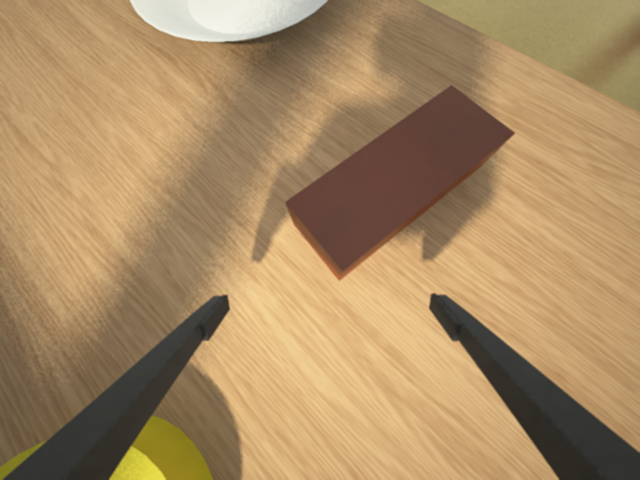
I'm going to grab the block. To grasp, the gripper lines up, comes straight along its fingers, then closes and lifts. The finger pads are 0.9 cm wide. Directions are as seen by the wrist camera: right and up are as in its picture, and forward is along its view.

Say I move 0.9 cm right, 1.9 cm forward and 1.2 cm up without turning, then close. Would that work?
No.

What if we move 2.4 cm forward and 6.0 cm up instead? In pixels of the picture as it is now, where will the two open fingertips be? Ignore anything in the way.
(244, 191) and (410, 188)
